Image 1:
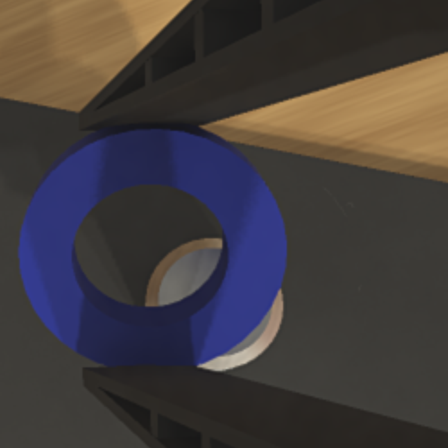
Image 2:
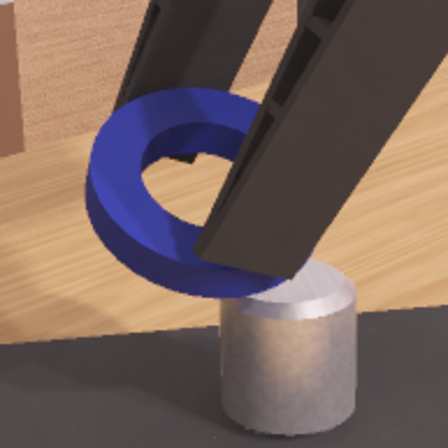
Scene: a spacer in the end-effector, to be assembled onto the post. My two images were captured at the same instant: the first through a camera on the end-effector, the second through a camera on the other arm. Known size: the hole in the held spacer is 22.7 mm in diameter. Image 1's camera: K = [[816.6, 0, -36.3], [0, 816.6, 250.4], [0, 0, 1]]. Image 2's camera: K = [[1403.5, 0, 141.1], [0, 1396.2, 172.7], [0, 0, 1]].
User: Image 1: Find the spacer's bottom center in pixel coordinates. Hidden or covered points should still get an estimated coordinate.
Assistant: x=147, y=240
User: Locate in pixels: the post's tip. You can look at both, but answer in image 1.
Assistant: x=214, y=301
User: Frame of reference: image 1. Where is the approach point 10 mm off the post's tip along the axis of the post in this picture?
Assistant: x=220, y=294
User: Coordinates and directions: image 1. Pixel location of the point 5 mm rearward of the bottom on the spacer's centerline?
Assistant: x=148, y=252
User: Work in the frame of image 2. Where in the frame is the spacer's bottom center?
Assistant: x=202, y=204
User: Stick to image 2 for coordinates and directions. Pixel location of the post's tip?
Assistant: x=287, y=279
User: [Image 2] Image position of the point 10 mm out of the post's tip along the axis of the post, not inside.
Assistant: x=286, y=222
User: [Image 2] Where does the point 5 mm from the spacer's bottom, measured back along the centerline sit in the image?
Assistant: x=208, y=183
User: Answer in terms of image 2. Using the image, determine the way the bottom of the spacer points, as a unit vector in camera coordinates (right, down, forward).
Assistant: [-0.15, 0.67, 0.73]
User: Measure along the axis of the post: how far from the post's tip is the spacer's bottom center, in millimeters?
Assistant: 12.2 mm
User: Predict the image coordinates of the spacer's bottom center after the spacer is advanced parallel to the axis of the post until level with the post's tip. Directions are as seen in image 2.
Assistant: x=205, y=272
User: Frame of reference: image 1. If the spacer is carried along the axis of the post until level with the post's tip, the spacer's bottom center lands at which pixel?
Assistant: x=146, y=253
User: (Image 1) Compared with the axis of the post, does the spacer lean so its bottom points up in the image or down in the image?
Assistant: up
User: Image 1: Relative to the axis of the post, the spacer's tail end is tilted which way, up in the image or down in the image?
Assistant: down
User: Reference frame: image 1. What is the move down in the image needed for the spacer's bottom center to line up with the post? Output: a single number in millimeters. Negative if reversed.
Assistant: 8.5
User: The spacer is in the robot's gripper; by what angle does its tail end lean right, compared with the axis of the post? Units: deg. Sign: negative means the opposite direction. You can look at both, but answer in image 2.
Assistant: 12
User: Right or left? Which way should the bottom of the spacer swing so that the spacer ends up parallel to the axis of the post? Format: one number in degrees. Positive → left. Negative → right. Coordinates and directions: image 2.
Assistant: -12
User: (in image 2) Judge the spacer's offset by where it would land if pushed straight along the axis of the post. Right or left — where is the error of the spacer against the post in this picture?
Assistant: Left
